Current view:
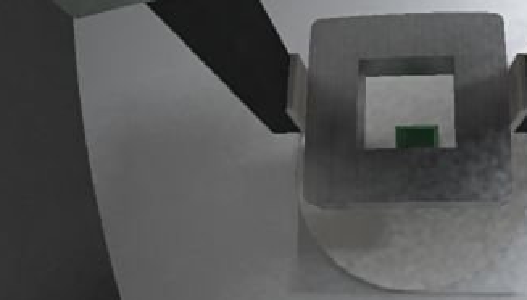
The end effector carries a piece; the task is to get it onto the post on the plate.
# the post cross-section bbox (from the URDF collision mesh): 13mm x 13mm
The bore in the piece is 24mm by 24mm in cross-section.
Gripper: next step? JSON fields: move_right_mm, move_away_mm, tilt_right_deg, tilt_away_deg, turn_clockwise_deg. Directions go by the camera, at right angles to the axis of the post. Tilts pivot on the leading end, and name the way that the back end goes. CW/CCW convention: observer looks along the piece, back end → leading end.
{"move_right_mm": 0.2, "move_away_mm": -3.9, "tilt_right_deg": 0, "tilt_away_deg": 0, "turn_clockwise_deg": 0}
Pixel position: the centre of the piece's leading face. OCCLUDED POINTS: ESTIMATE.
(409, 116)
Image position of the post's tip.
(416, 144)
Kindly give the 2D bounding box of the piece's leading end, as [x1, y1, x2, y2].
[315, 34, 506, 210]
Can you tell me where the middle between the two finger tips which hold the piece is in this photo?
(407, 104)
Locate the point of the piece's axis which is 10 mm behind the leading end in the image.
(406, 104)
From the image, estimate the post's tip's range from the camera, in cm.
14.5 cm
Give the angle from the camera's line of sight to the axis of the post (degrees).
15.2
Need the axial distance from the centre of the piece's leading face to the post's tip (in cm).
1.55
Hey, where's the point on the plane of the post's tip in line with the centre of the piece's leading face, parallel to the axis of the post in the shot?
(413, 132)
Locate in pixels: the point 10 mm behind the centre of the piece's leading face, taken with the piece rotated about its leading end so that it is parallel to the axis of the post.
(406, 104)
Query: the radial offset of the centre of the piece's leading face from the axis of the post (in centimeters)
0.39
